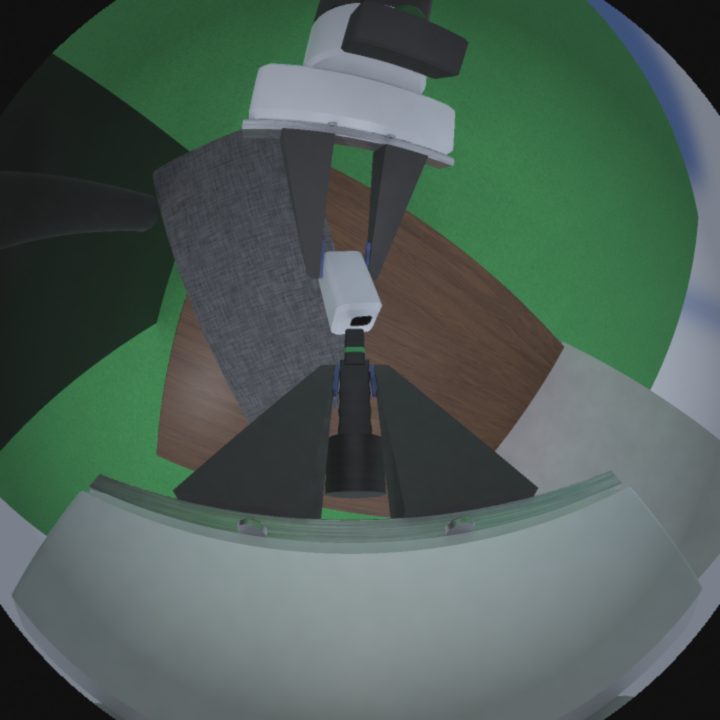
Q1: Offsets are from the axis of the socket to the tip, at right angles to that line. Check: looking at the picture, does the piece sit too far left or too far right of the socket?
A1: Too far left
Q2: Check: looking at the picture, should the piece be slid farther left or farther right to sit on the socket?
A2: Farther right
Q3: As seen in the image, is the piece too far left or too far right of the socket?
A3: Too far left
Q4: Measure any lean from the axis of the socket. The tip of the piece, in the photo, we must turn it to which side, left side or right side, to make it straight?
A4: left
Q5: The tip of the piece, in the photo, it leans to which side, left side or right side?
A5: right
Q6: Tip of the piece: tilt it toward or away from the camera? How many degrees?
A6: Toward, 13°
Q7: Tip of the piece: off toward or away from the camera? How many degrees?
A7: Away, 13°
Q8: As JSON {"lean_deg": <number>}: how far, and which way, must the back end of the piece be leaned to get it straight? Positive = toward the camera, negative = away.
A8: {"lean_deg": -13}
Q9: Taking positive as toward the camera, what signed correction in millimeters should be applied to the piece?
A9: -5.0 mm
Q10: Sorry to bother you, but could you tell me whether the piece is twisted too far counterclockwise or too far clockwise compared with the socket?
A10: Counterclockwise
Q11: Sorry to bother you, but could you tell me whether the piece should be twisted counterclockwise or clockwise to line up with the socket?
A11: Clockwise
